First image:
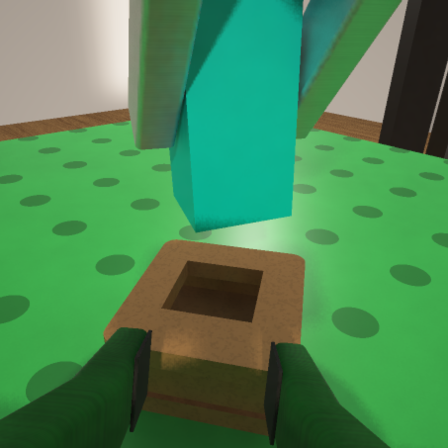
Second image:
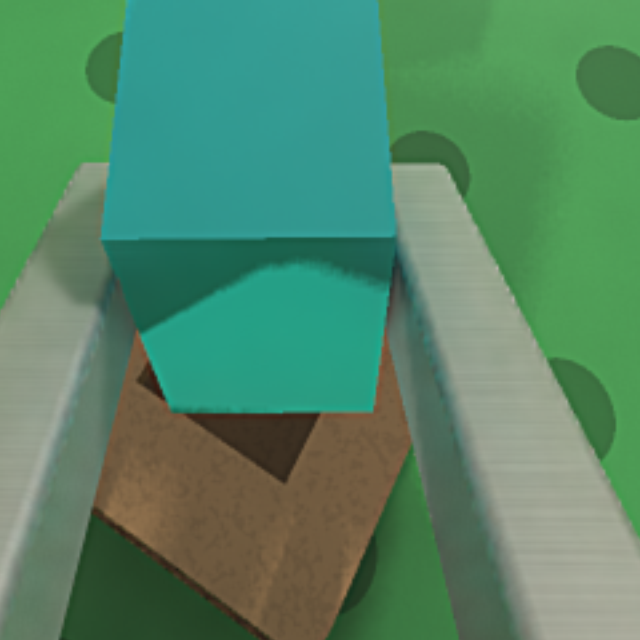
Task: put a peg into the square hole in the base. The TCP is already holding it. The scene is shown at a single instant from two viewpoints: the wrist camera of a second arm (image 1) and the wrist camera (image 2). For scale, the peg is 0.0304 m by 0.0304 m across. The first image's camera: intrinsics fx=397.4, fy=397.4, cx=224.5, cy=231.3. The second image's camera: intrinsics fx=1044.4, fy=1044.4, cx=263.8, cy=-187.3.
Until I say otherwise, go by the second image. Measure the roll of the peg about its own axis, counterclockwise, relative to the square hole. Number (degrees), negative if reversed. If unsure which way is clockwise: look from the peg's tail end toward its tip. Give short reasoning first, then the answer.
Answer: Across its tip, its midline runs from x=177, y=307 to x=366, y=305
Matched to the square hole, that would run from x=193, y=258 to x=356, y=357
So it's rolled about 30° counterclockwise
=> +30
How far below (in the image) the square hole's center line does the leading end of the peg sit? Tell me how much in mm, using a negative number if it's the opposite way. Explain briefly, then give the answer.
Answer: Tip at x=272, y=306, square hole at x=254, y=348
Gap along the axis ≈ 34.7 mm
Pushed straight in, it lands at x=270, y=363
Its miss has a component of 14.6 px down in the image
Scale that way ≈ 5.88 px/mm
Offset = 14.6 / 5.88 = 2.5 mm
=> +2.5
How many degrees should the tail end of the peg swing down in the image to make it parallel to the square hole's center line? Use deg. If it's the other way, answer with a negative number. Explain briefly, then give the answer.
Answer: Tip at x=272, y=306
50 mm back along its center line: x=257, y=173
If it were straight, that would be at x=275, y=184
The difference has a component of 11.2 px up in the image
At about 7.86 px/mm, that's 11.2 / 7.86 = 1.4 mm
Its tail end leans asin(1.4 / 50) = 2° that way, so its tip points down in the image
=> +2
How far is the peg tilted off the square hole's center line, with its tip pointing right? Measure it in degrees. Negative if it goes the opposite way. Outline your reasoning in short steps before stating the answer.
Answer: Tip at x=272, y=306
50 mm back along its center line: x=257, y=173
If it were straight, that would be at x=275, y=184
The difference has a component of 18.1 px left
At about 8.0 px/mm, that's 18.1 / 8.0 = 2.3 mm
Its tail end leans asin(2.3 / 50) = 3° that way, so its tip points right
=> +3
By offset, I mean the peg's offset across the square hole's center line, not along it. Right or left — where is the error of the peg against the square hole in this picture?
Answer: Right
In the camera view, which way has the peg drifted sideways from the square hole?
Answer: To the right
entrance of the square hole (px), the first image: x=216, y=288
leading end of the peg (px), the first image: x=228, y=205
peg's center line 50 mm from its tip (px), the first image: x=224, y=35
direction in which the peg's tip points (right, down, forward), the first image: [0.03, 0.89, 0.46]
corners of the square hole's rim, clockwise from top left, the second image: x=227, y=230, x=367, y=317, x=285, y=484, x=135, y=381
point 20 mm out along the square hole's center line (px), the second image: x=253, y=316
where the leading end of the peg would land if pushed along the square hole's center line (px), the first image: x=226, y=290
